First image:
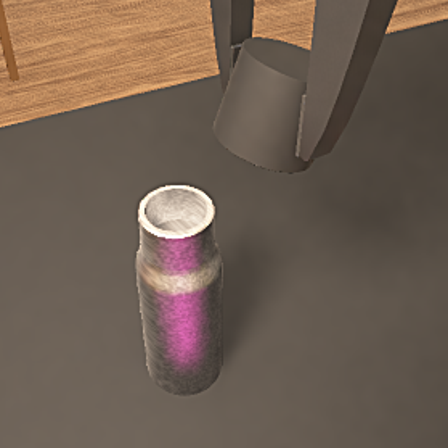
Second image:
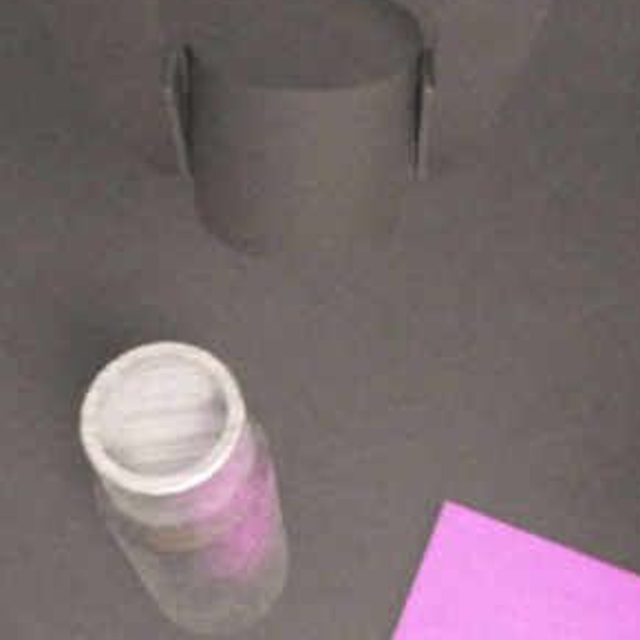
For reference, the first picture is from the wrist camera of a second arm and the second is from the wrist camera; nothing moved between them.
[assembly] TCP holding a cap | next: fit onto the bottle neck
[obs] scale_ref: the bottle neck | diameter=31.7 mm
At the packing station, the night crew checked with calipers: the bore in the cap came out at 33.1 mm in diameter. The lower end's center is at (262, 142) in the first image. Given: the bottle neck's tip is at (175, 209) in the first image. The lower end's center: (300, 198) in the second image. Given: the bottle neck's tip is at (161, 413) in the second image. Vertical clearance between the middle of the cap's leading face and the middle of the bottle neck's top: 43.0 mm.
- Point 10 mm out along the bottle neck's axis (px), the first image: (174, 190)
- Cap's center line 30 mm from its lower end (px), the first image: (294, 64)
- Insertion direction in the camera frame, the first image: [0.06, 0.83, 0.56]
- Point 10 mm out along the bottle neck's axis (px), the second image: (153, 392)
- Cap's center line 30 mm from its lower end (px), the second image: (304, 37)
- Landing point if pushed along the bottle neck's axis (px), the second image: (309, 318)
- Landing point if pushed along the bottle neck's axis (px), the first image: (257, 233)
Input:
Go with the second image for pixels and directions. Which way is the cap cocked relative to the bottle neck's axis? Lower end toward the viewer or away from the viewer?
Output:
Toward
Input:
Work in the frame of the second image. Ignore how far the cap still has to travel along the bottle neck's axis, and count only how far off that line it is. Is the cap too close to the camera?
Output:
No.
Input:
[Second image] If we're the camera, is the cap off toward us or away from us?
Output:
away from us
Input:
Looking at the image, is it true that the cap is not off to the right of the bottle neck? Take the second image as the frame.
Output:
No
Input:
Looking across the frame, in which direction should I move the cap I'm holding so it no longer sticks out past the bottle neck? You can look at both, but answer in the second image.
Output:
To the left.
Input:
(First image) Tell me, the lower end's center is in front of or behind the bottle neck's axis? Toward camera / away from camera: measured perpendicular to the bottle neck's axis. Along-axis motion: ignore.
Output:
In front
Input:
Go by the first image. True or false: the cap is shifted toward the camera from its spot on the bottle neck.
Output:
True
